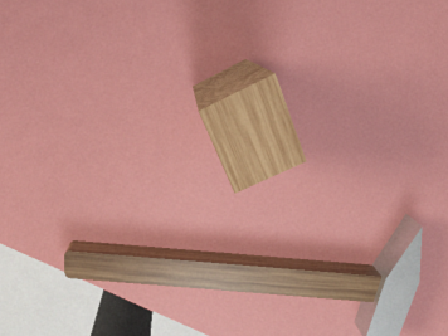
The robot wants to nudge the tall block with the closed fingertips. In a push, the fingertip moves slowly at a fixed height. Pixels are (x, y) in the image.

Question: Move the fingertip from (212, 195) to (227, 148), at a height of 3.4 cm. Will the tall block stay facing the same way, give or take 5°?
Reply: Yes
